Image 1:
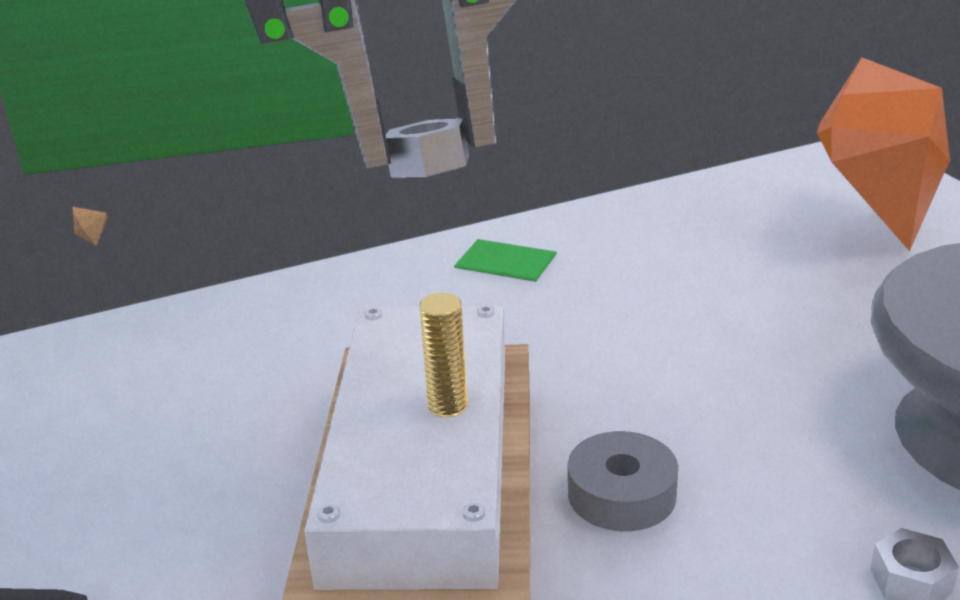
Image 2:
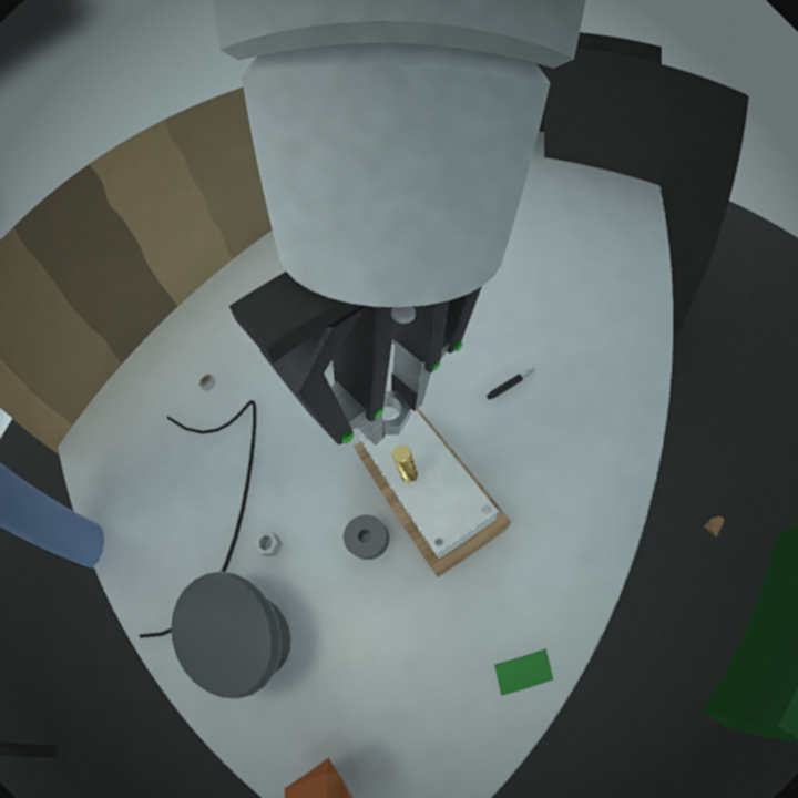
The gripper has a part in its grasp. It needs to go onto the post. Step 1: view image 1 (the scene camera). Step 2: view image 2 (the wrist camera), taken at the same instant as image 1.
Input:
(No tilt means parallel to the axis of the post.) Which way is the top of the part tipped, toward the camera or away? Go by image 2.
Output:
toward

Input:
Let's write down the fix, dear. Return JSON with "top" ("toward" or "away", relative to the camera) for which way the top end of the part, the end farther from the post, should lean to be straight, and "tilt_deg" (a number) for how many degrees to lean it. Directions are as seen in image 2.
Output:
{"top": "away", "tilt_deg": 10}

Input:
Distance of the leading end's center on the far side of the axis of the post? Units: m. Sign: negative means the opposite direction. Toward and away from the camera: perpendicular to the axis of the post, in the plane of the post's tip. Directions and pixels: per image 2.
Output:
-0.0003

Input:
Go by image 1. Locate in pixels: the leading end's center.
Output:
(430, 167)

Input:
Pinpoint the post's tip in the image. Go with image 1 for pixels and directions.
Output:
(440, 302)

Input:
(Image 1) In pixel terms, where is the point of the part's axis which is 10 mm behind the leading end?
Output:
(423, 128)

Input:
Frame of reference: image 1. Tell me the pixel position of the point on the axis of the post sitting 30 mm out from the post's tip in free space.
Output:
(433, 204)

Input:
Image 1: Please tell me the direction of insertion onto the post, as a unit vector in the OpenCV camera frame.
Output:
[0.04, 0.86, 0.51]

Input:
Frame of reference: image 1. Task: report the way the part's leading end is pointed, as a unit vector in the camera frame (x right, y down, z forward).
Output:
[0.16, 0.93, 0.32]

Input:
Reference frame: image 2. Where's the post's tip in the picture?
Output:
(401, 453)

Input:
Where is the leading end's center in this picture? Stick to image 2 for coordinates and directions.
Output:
(387, 417)

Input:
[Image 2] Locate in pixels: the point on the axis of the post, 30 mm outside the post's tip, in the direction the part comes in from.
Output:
(391, 427)

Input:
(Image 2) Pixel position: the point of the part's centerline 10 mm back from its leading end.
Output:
(388, 408)

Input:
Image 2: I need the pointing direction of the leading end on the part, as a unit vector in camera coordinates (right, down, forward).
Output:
[-0.03, 0.49, 0.87]

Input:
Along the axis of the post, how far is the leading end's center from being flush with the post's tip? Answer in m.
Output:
0.0403 m

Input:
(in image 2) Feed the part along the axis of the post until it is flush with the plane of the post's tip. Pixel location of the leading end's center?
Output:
(401, 453)

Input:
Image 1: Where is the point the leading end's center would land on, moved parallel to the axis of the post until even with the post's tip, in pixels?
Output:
(440, 302)

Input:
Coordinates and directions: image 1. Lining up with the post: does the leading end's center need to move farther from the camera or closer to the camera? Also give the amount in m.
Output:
closer, 0.0003 m
